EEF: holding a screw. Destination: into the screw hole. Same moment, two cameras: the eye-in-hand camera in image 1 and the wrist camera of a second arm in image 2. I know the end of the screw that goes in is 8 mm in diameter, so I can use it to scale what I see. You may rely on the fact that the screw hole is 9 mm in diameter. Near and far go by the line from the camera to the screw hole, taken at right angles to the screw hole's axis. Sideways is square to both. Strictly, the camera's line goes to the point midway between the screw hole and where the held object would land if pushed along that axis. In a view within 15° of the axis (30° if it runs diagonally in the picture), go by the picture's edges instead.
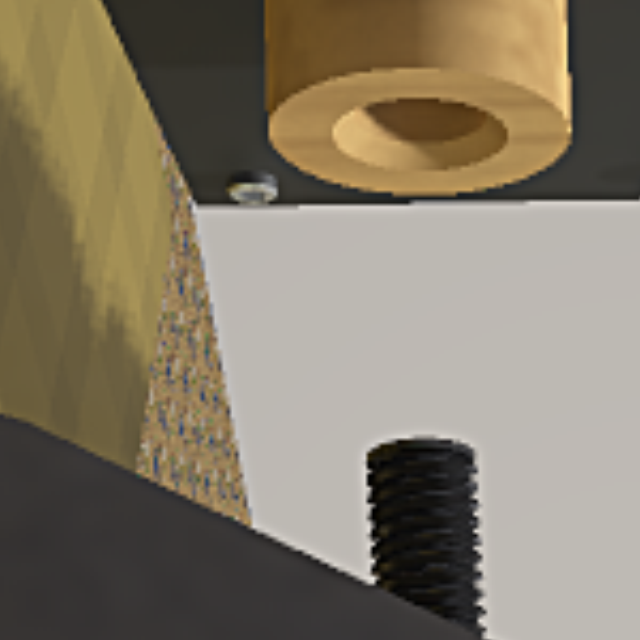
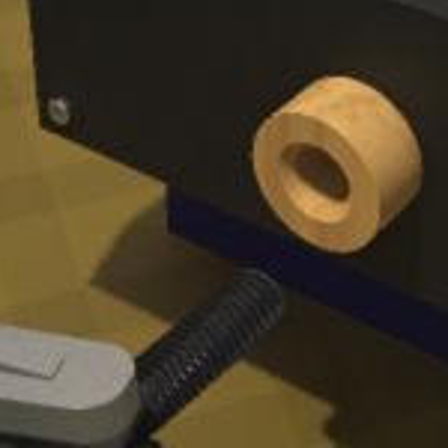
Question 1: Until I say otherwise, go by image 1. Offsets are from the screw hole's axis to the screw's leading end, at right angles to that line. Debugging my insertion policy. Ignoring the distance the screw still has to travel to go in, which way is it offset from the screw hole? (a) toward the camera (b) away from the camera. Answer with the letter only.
b

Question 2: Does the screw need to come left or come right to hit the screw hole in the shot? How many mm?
Right, 0.8 mm

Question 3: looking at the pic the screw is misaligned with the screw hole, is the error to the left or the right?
to the left

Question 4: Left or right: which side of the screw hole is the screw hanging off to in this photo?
left
